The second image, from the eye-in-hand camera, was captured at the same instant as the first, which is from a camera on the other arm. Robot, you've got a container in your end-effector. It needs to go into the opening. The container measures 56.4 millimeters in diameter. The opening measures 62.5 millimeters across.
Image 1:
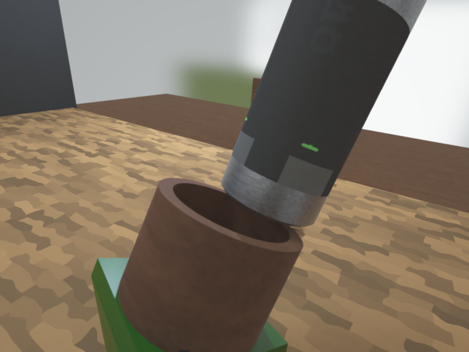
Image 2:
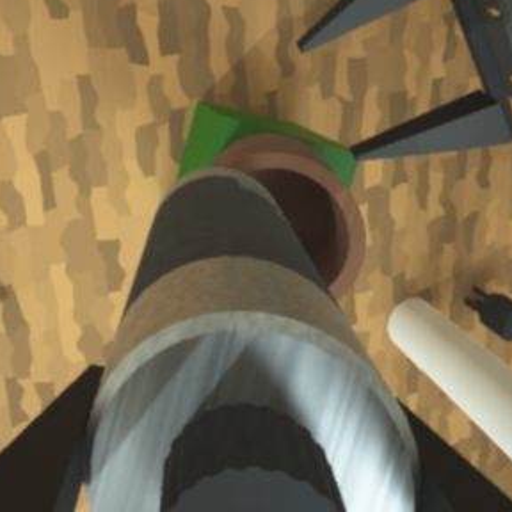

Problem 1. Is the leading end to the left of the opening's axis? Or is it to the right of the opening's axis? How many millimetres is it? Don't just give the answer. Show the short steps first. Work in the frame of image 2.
Leading end at (217, 229), opening at (275, 236)
Gap along the axis ≈ 7.0 mm
Pushed straight in, it lands at (218, 224)
Its miss has a component of 57.4 px to the left
Scale that way ≈ 2.26 px/mm
Offset = 57.4 / 2.26 = 25.4 mm
Answer: left, 25.4 mm

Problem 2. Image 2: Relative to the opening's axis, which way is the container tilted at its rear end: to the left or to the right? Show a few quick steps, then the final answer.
Leading end at (217, 229)
50 mm back along its center line: (223, 281)
If it were straight, that would be at (206, 285)
The difference has a component of 16.6 px to the right
At about 3.06 px/mm, that's 16.6 / 3.06 = 5.4 mm
Its rear end leans asin(5.4 / 50) = 6° that way, so its leading end points to the left
Answer: right

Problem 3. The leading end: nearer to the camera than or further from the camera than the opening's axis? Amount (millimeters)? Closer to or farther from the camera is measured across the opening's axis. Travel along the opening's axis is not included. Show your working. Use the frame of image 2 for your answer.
Image 2: leading end at (217, 229), opening at (275, 236)
Image 1: leading end at (266, 201), opening at (232, 209)
Let g be the gap along the axis, d the offset away from image 2's camera, and s the offset to the right in image 2
s ≈ -25.4 mm
In image 2 it looks -5.0 mm out along the axis: 0.37 g + 0.92 d + 0.15 s = -5.0
In image 1 it looks 11.8 mm out along the axis: 0.97 g + 0.12 d - 0.22 s = 11.8
Solving: g = 6.9 mm, d = -4.1 mm
Answer: nearer, 4.1 mm

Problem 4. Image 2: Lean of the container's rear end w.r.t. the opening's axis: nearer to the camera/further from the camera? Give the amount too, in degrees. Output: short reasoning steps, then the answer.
If it were straight, the container would be seen about 21° from end-on
It's seen about 19° from end-on
Its rear end leans 21 - 19 = 2° nearer to the camera, so its leading end points further from the camera
Answer: nearer, 2°
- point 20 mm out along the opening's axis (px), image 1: (248, 173)
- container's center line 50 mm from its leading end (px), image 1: (303, 117)
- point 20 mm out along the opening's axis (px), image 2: (278, 256)
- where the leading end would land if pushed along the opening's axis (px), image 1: (261, 212)
